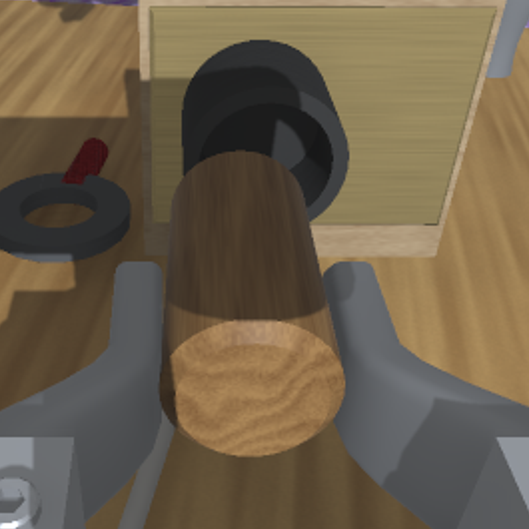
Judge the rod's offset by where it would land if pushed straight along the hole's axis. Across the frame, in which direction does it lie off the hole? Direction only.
left
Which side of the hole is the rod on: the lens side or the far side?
the far side
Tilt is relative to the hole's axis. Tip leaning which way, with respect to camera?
Away from the camera.
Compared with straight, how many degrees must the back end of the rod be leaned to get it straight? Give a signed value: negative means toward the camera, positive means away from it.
+2°
